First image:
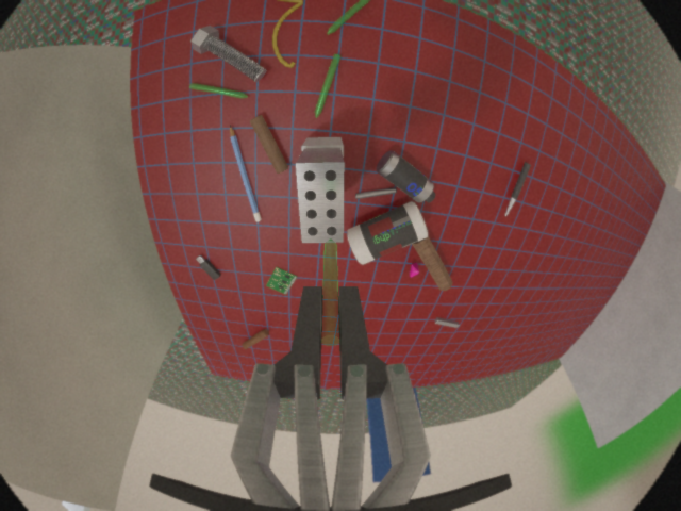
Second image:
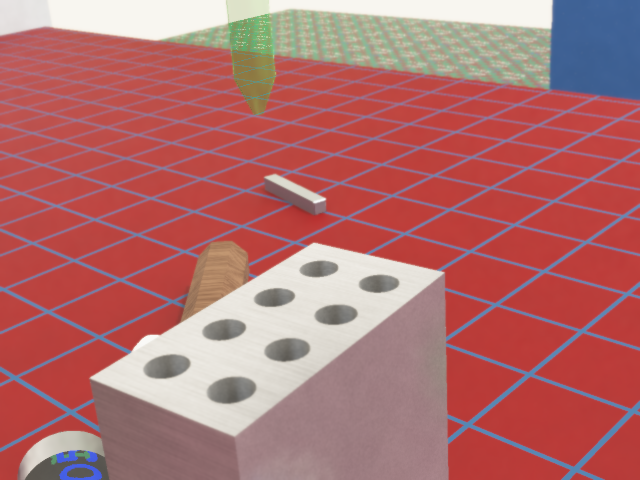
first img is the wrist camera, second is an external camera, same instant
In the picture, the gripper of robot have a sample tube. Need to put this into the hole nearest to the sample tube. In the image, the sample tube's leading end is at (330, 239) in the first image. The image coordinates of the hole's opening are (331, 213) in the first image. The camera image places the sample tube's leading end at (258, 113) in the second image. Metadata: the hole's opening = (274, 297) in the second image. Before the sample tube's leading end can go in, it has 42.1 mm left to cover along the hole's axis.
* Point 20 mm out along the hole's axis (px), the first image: (331, 224)
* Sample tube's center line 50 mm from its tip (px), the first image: (330, 289)
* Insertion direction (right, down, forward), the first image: [0.00, -0.56, 0.83]
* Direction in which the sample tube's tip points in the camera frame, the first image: [0.00, -0.56, 0.83]
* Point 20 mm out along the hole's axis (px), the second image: (265, 213)
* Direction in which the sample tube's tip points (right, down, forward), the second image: [0.07, 0.92, 0.39]
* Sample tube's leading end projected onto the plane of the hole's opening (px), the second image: (276, 298)
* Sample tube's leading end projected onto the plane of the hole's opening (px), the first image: (330, 213)
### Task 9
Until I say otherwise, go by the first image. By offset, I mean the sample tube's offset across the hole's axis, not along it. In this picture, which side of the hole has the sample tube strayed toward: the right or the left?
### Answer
It has strayed toward the left.
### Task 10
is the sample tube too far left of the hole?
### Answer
yes
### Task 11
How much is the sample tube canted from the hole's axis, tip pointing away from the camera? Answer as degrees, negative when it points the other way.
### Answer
0
